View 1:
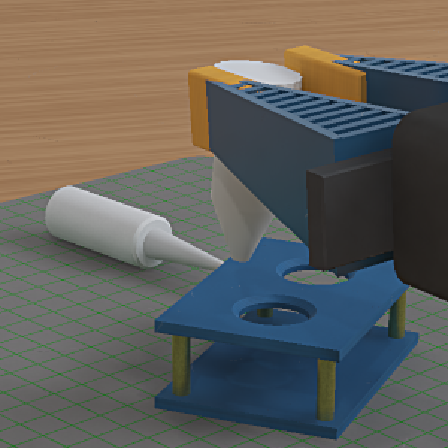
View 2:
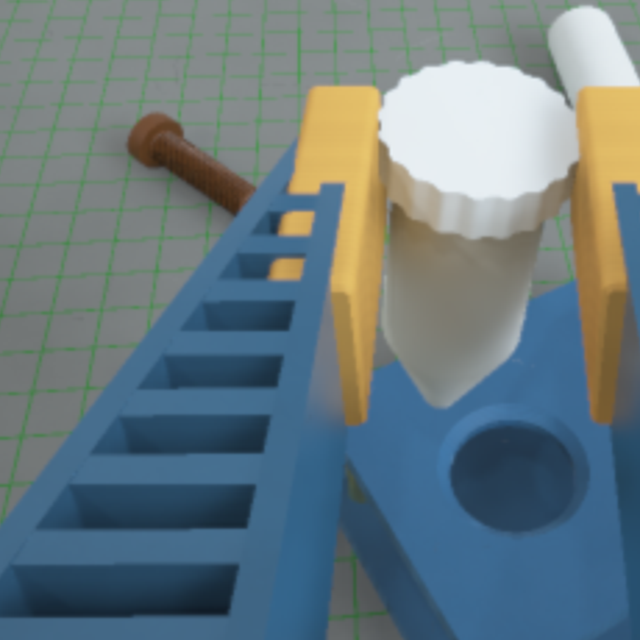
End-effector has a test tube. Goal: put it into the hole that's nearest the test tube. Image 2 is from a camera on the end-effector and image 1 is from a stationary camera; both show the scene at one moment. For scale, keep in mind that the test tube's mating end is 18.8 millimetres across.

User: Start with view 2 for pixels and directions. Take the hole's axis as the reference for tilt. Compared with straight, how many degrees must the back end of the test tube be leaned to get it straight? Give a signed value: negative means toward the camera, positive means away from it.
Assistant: +2°
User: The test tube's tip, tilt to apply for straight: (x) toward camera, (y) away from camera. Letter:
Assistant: x
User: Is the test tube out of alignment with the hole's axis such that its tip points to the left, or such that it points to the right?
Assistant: left
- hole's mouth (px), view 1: (274, 309)
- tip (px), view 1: (240, 258)
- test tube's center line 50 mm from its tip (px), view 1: (256, 78)
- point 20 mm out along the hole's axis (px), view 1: (275, 241)
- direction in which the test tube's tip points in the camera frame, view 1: [-0.14, 0.90, 0.41]
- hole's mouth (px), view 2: (513, 467)
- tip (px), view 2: (440, 394)
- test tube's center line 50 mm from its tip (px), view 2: (479, 135)
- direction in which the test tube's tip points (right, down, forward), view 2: [-0.12, 0.76, 0.63]
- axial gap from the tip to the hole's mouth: 17 mm
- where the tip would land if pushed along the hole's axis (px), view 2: (437, 464)
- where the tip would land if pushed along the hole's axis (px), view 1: (239, 318)
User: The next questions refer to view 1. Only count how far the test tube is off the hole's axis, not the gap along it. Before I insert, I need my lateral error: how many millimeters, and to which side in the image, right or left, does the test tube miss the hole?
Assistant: 9 mm, left
